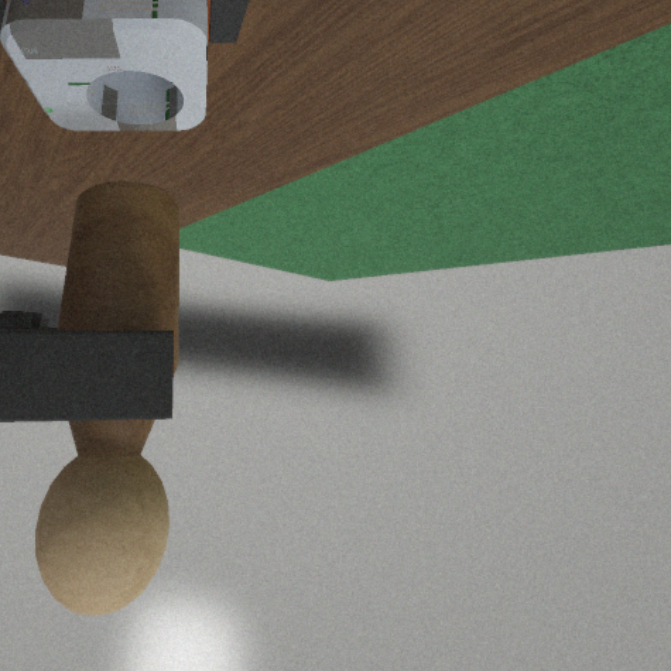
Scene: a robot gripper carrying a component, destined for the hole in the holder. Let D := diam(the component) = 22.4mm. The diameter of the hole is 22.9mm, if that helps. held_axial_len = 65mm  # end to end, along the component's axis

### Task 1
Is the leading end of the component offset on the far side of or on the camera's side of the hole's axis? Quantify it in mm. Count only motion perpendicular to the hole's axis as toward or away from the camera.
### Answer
Far side, 3 mm
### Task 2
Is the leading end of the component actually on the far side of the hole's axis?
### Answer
Yes
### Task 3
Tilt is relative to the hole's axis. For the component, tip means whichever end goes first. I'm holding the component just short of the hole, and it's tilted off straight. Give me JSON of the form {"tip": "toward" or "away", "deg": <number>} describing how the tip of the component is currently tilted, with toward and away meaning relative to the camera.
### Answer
{"tip": "away", "deg": 8}
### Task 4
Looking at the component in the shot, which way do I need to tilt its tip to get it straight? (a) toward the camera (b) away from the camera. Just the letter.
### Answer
a
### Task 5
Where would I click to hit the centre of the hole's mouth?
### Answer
(135, 100)
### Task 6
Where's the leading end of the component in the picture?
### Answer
(129, 205)
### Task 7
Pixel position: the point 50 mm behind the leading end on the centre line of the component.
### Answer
(107, 484)
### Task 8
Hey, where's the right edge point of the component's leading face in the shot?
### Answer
(177, 208)
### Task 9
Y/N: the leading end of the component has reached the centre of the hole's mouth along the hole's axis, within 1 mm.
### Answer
No
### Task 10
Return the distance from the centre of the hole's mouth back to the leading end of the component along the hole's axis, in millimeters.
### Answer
25 mm
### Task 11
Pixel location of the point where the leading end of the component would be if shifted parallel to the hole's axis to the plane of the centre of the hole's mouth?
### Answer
(135, 107)
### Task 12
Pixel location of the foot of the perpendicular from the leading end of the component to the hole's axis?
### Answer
(129, 201)
